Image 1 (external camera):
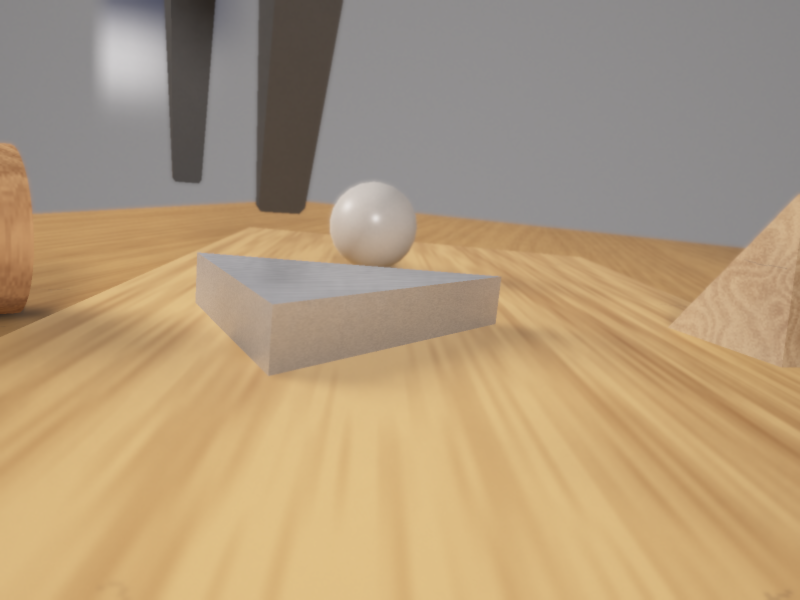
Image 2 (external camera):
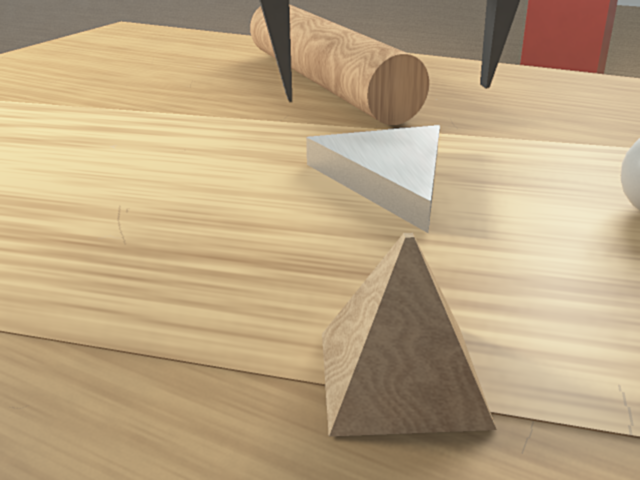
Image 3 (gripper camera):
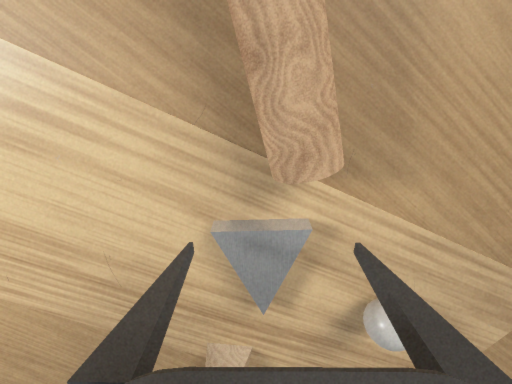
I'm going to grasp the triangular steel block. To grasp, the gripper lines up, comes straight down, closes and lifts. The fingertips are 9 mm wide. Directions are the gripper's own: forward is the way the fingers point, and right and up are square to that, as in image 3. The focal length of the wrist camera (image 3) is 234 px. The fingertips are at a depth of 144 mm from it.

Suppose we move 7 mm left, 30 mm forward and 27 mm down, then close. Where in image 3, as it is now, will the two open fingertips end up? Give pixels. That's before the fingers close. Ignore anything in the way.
(198, 251) and (325, 251)

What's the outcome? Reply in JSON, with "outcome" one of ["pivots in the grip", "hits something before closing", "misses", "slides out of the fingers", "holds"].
{"outcome": "holds"}
